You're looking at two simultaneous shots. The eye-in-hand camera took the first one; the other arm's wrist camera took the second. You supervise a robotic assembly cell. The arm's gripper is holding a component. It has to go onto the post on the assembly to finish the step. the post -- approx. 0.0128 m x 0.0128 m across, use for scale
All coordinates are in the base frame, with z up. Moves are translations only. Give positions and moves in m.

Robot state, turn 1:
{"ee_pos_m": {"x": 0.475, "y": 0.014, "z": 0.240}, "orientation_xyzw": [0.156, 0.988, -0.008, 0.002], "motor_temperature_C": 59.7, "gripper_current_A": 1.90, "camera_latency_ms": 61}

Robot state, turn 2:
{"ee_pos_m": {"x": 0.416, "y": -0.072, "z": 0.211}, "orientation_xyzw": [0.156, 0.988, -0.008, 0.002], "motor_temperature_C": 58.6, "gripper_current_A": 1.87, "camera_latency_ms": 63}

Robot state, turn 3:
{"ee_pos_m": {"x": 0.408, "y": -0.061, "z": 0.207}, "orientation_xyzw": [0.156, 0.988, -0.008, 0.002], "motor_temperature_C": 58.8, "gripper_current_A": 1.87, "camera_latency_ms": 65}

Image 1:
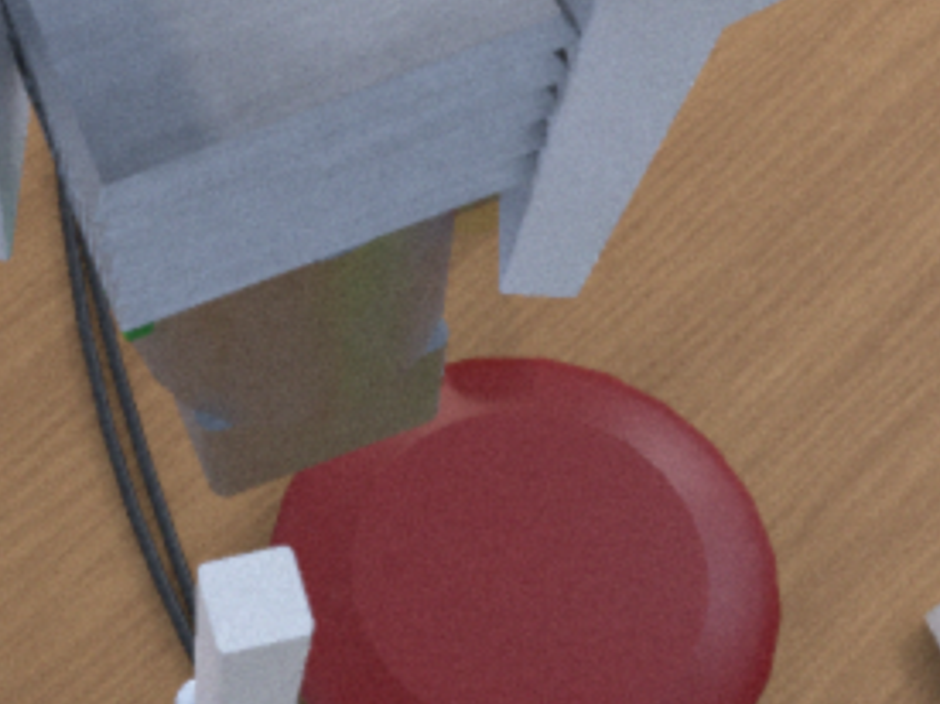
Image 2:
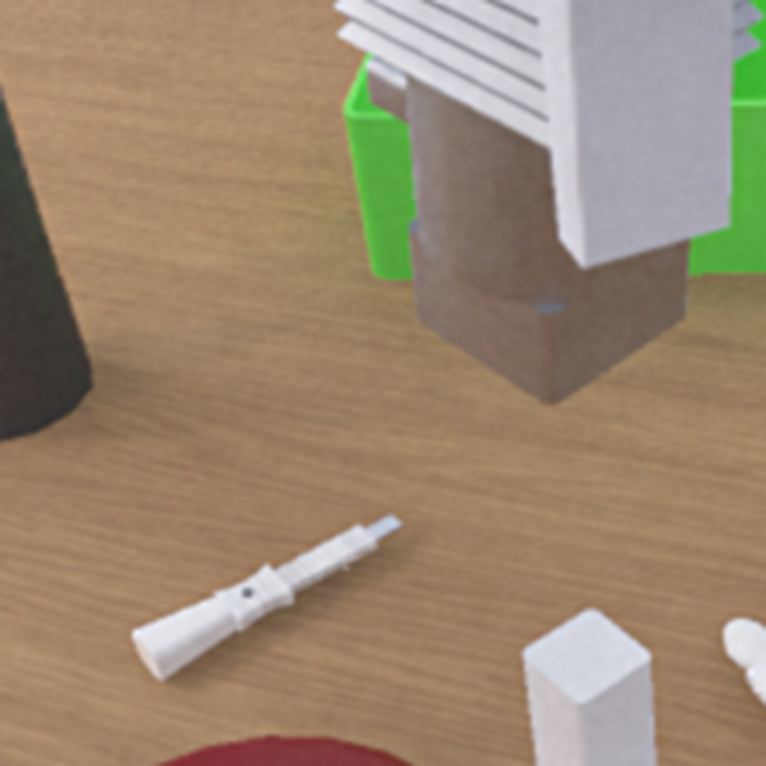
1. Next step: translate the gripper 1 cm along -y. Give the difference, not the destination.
{"x": 0.000, "y": -0.010, "z": 0.000}
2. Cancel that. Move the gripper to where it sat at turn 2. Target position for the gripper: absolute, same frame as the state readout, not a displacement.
{"x": 0.416, "y": -0.072, "z": 0.211}
